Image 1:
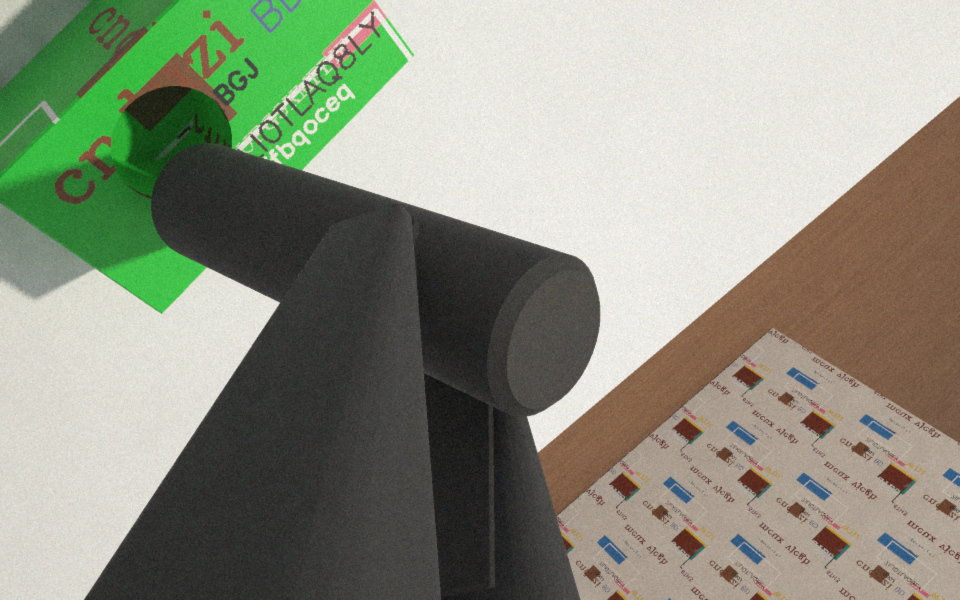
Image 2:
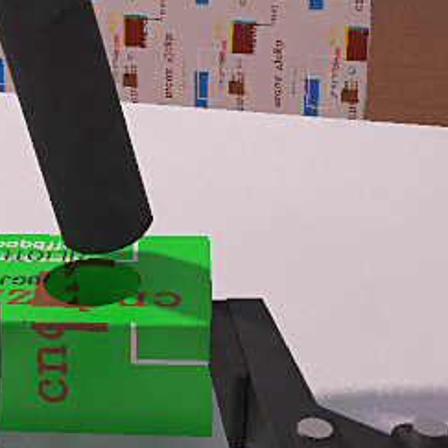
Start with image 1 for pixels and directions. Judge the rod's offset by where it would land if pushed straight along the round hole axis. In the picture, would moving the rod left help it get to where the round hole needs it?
Yes

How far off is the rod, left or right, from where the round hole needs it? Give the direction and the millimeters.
0.7 mm right

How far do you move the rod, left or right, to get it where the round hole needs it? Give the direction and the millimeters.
0.7 mm left

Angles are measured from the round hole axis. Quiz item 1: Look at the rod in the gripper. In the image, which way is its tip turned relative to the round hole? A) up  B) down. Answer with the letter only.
B

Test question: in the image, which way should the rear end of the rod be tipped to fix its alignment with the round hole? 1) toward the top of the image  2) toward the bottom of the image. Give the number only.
2

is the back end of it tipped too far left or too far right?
right

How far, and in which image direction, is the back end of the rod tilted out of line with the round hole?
11.9° to the right

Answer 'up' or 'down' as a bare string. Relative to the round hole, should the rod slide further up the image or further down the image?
up

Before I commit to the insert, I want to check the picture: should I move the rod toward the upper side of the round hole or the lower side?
Move it toward the upper side in the picture.
